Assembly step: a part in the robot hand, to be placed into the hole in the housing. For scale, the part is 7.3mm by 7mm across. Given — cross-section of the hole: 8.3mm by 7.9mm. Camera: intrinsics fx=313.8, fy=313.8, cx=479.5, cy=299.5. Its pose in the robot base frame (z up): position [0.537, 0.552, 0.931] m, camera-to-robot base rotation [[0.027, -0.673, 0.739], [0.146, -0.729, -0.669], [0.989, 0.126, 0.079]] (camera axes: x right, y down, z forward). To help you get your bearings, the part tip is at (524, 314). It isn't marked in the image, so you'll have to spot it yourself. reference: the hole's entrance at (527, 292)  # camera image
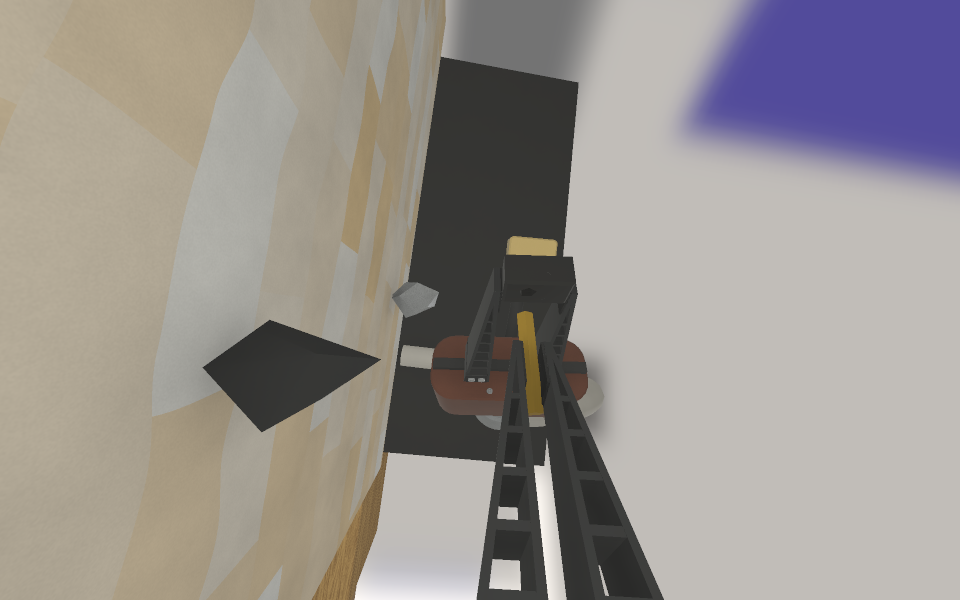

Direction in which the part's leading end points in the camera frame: [-0.02, -0.88, 0.47]
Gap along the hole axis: 12.0 mm
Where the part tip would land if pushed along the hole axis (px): (523, 292)
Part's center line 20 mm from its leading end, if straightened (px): (526, 355)
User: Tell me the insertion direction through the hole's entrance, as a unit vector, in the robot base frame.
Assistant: [0.94, 0.33, -0.05]
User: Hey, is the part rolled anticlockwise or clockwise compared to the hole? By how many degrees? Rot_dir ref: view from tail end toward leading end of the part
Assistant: Hard to tell from this view: probably between 3 degrees anticlockwise and 33 degrees anticlockwise. I'd look again from closer, or from another side.
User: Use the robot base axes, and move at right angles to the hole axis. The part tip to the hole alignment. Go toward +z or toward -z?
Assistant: +z
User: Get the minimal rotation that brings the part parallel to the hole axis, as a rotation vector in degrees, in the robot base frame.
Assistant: [1, -2, 0]
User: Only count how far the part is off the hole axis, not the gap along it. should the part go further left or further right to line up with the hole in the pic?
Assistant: further right
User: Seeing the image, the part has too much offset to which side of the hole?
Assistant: The left
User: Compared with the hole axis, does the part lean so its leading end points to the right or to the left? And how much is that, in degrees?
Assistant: 3 degrees left
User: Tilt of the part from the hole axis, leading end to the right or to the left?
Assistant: Left
